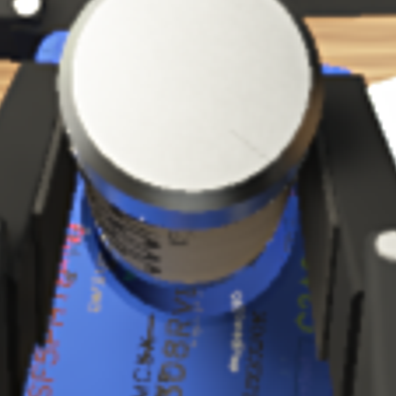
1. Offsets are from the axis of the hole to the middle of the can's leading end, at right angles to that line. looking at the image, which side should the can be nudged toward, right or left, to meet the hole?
right
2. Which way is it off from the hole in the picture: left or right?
Left
